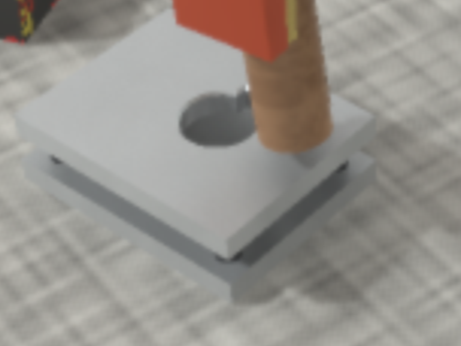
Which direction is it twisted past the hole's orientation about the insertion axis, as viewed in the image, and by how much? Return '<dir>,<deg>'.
counterclockwise,7

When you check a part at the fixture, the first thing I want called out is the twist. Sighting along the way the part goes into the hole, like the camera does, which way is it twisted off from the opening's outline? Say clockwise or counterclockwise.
counterclockwise

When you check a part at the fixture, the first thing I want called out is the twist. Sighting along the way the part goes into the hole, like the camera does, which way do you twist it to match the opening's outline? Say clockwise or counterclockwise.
clockwise

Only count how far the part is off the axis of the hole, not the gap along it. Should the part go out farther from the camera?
Yes

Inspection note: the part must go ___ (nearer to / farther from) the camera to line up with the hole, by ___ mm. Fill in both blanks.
Farther from, 10.3 mm

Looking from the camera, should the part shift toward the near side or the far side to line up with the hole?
Far side

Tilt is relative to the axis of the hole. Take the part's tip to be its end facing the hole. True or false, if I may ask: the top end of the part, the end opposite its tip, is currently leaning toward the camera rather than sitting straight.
False

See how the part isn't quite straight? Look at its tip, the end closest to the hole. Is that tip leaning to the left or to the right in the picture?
Right

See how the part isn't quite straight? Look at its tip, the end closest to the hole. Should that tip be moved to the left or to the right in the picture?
Left

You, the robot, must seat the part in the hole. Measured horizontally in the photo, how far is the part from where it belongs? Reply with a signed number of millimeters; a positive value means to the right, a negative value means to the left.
+13.6 mm
